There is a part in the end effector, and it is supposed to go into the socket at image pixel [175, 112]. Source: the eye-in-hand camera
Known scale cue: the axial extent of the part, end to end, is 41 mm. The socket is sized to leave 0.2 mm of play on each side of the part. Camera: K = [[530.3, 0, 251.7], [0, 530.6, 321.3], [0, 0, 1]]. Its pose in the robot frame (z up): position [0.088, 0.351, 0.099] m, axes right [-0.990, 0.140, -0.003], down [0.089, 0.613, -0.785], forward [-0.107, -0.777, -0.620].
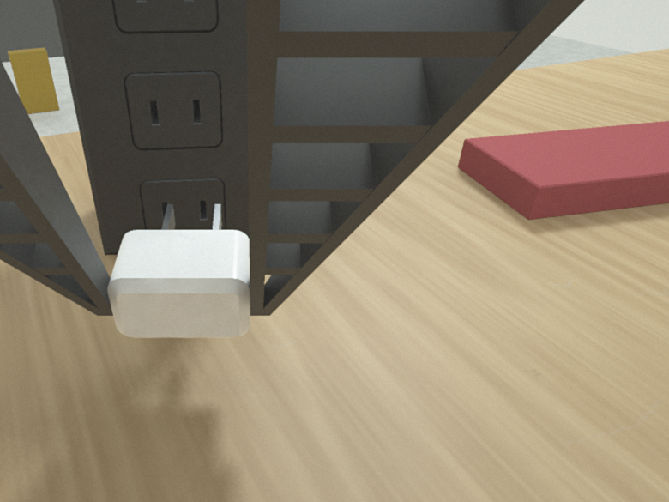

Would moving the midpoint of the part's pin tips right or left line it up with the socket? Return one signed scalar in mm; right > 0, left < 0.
-6.5
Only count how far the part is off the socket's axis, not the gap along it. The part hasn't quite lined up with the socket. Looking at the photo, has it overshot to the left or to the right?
It has overshot to the right.
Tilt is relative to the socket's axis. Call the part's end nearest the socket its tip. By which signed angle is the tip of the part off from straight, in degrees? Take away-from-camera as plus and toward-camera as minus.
-5.2°
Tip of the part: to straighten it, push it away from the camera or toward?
Away
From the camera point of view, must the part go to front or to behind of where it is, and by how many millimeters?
To front, 16.2 mm
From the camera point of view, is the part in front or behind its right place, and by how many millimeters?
Behind, 16.2 mm
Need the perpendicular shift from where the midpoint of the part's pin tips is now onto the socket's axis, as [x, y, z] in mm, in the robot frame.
[4.6, -0.2, 16.8]
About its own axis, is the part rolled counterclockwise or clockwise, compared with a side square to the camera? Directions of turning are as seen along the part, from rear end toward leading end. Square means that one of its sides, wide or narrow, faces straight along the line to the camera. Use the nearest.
counterclockwise
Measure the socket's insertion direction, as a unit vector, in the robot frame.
[-0.05, -1.00, 0.00]
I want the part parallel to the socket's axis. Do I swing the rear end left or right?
right
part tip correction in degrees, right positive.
-4.4
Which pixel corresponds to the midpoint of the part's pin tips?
(194, 213)
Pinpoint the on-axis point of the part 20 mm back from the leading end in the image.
(188, 257)
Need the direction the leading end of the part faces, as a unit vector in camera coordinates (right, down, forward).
[0.00, -0.68, 0.73]
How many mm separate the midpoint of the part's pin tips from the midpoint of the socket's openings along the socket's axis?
33.6 mm
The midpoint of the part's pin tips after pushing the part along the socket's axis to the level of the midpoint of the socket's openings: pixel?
(194, 165)
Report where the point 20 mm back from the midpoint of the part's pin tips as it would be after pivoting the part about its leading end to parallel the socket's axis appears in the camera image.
(195, 251)
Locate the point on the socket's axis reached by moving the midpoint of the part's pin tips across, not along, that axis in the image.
(171, 153)
